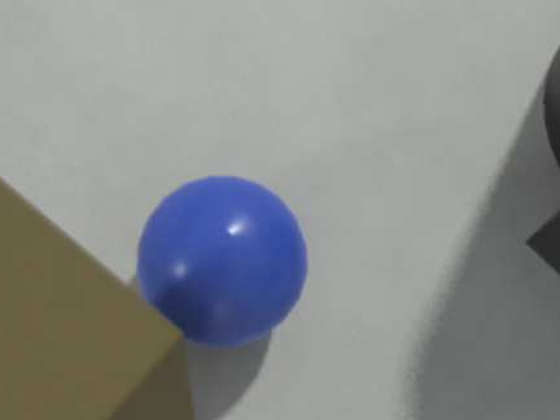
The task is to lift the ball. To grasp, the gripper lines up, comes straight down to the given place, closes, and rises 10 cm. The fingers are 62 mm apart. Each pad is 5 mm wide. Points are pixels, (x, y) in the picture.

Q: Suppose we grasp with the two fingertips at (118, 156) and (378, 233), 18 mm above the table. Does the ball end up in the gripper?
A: No.
